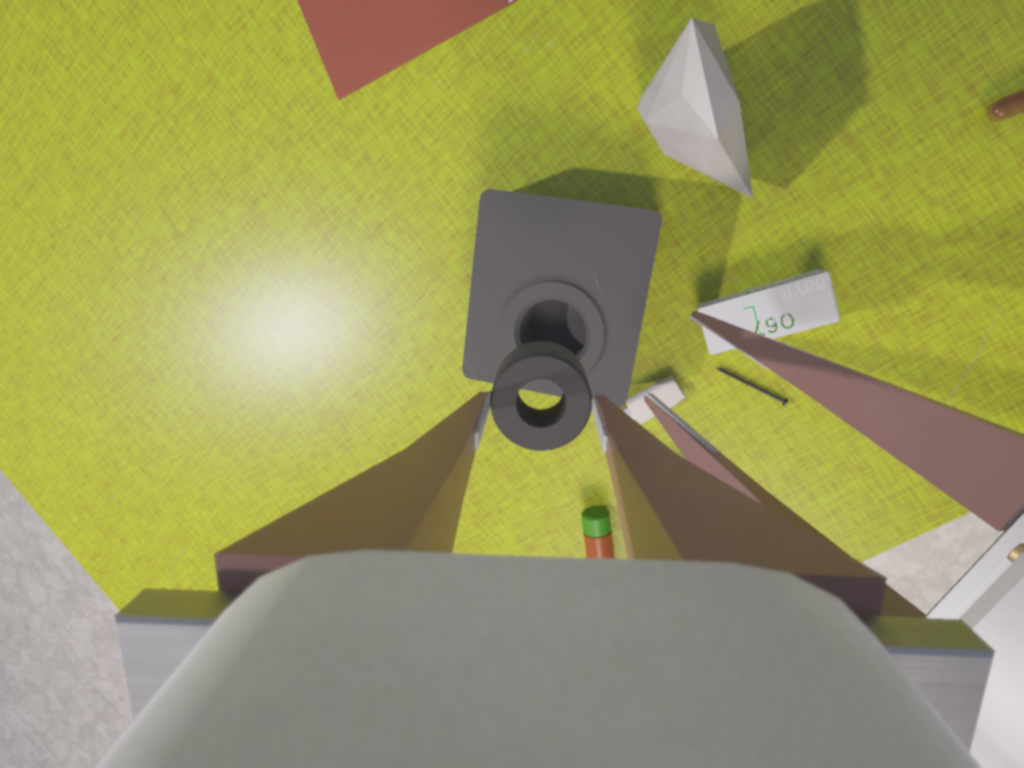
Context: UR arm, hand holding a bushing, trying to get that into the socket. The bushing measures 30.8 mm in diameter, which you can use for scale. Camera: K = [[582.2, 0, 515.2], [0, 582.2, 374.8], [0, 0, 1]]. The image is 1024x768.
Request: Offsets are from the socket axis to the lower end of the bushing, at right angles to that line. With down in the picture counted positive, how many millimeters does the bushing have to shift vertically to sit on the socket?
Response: -2.7 mm

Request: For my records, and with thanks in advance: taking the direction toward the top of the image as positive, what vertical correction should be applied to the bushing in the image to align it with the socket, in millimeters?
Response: +2.7 mm

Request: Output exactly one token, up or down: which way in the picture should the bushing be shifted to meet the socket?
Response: up

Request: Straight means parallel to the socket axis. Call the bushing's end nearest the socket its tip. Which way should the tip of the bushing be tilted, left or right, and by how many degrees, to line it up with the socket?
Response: Right, 11 degrees

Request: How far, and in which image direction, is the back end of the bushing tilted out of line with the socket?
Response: 11° to the right

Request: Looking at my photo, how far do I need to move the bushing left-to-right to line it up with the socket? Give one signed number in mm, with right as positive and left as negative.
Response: -10.3 mm

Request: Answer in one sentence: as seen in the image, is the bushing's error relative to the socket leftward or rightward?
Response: Its error is rightward.

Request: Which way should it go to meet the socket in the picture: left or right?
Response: Left
